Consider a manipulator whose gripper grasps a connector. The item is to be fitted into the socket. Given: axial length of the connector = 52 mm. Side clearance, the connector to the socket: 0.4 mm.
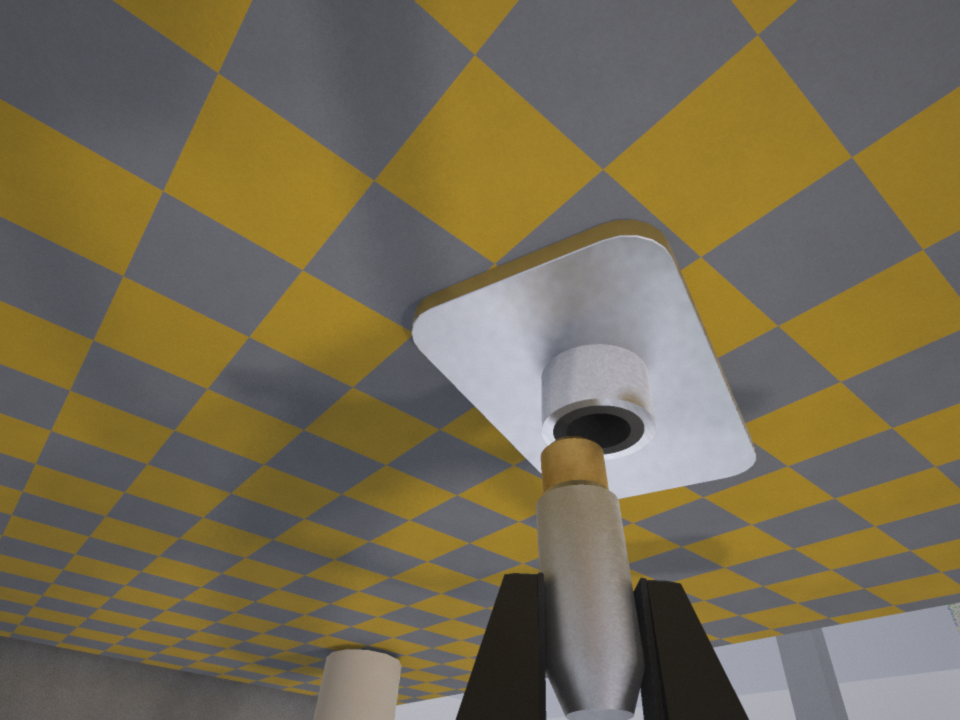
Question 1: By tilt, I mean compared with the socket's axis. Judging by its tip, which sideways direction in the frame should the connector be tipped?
Right
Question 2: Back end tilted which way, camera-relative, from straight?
Toward the camera.
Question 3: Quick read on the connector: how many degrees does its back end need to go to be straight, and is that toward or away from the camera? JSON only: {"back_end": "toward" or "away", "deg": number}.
{"back_end": "away", "deg": 2}
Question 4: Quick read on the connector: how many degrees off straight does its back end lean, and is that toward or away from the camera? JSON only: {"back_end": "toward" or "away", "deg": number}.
{"back_end": "toward", "deg": 2}
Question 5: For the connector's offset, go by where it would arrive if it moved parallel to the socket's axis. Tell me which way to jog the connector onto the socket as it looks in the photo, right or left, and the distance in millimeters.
Right, 6 millimeters
